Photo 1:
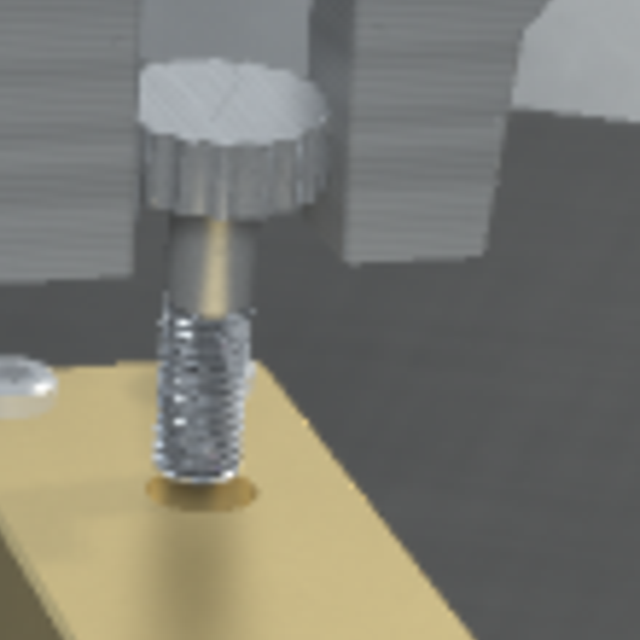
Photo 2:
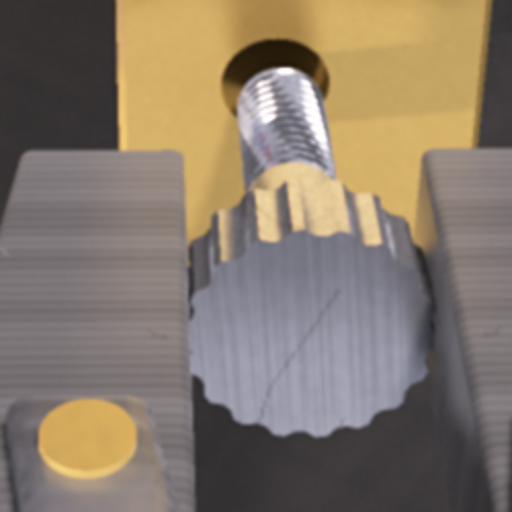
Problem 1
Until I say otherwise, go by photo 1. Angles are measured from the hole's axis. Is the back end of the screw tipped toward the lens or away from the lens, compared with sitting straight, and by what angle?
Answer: Toward the lens, 4°
